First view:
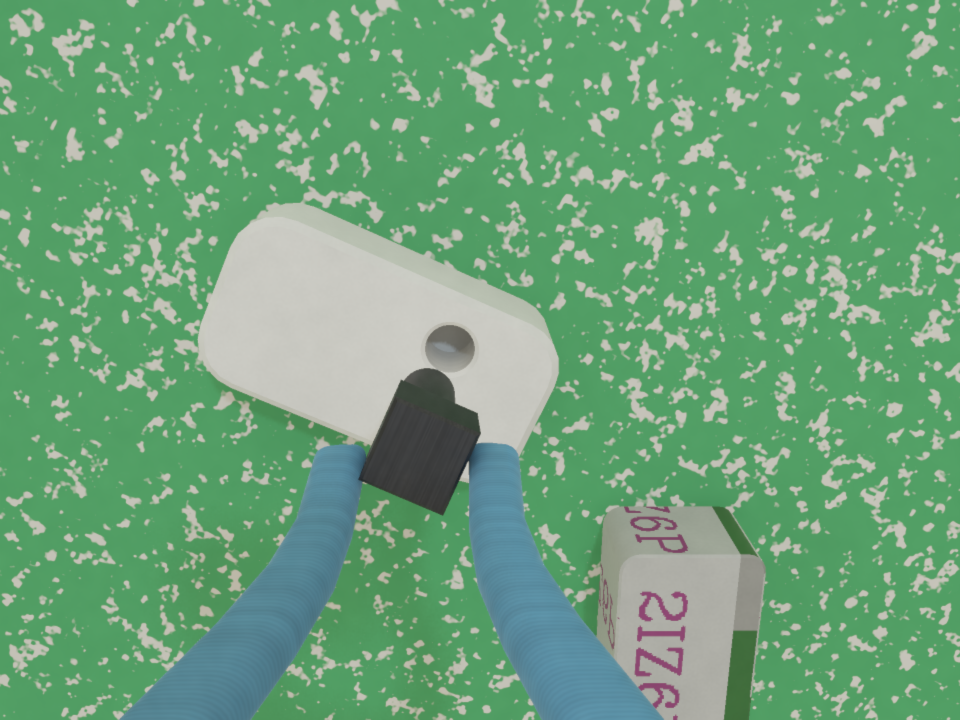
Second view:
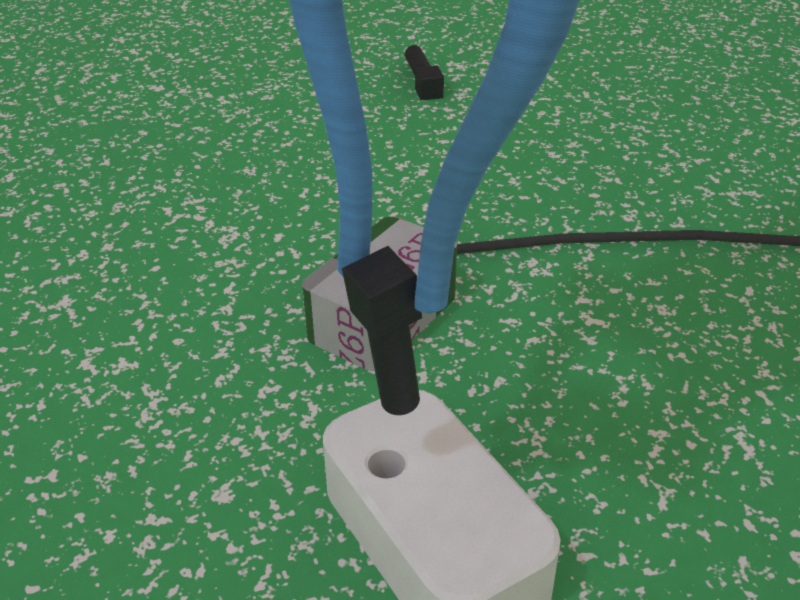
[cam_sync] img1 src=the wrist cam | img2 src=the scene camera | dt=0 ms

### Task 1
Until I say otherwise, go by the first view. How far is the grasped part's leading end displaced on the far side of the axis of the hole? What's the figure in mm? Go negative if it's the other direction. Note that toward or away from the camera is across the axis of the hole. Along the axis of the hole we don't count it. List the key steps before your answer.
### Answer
The first view: tip at [427, 395], hole at [449, 350]
The second view: tip at [400, 399], hole at [386, 461]
Let g be the gap along the axis, d the offset away from the first view's camera, and s the offset to the right in the first view
s ≈ -4.0 mm
In the first view it looks 8.8 mm out along the axis: 0.28 g + 0.96 d + 0.03 s = 8.8
In the second view it looks 16.4 mm out along the axis: 0.67 g + 0.57 d + 0.48 s = 16.4
Solving: g = 25.9 mm, d = 1.8 mm
Answer: +1.8
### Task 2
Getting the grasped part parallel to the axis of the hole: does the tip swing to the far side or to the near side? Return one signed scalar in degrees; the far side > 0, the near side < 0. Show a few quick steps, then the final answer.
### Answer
If it were straight, the grasped part would be seen about 19° from end-on
It's seen about 10° from end-on
Its rear end leans 19 - 10 = 9° to the near side, so its tip points to the far side
Answer: -9
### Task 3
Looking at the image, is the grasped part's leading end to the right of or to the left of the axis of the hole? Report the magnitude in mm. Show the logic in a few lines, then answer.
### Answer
Tip at [427, 395], hole at [449, 350]
Gap along the axis ≈ 26.1 mm
Pushed straight in, it lands at [431, 356]
Its miss has a component of 18.4 px left
Scale that way ≈ 4.58 px/mm
Offset = 18.4 / 4.58 = 4.0 mm
Answer: 4.0 mm left
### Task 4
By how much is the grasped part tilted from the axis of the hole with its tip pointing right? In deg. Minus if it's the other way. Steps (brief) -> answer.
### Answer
Tip at [427, 395]
30 mm back along its center line: [423, 428]
If it were straight, that would be at [421, 457]
The difference has a component of 0.1 px right
At about 6.29 px/mm, that's 0.1 / 6.29 = 0.0 mm
Its rear end leans asin(0.0 / 30) = 0° that way
Answer: 0
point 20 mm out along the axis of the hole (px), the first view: [449, 378]
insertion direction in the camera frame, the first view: [-0.02, -0.29, 0.96]
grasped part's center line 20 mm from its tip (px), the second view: [392, 350]
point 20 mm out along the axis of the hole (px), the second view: [385, 412]
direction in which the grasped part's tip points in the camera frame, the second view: [0.11, 0.70, 0.71]
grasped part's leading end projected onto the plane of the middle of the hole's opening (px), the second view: [401, 464]
